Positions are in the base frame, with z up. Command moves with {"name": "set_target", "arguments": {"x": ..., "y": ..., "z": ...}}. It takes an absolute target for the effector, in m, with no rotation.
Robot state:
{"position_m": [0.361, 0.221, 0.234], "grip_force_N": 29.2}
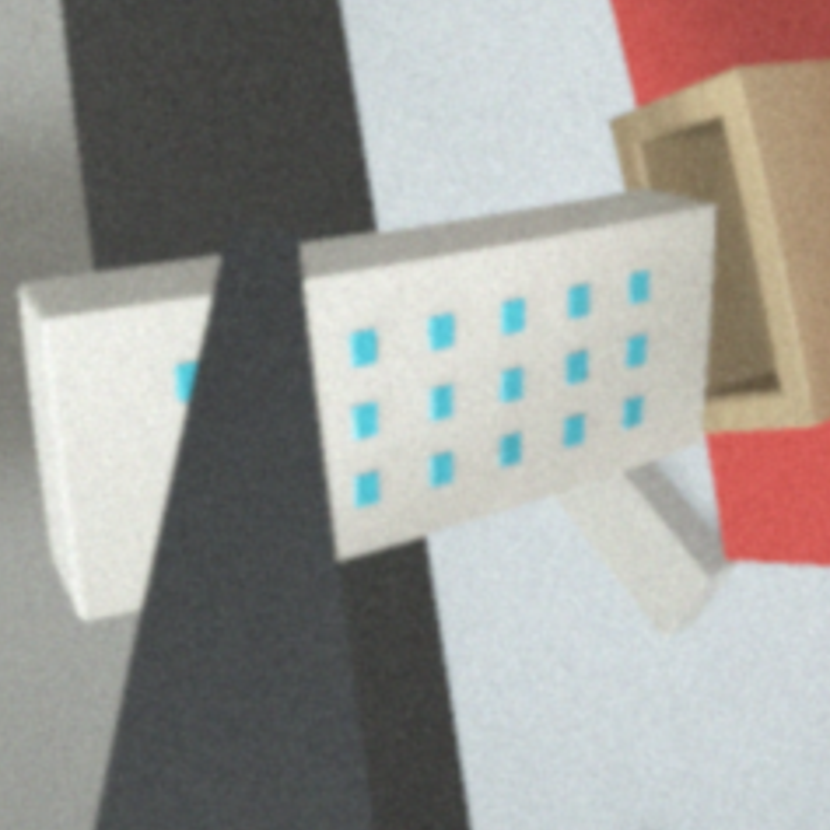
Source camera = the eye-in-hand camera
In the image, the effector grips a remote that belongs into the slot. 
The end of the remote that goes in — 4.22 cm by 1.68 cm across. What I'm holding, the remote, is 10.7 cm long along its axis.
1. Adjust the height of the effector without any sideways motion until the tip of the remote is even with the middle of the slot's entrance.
{"name": "set_target", "arguments": {"x": 0.361, "y": 0.221, "z": 0.231}}
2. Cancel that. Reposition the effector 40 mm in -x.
{"name": "set_target", "arguments": {"x": 0.321, "y": 0.221, "z": 0.234}}
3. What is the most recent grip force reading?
29.2 N
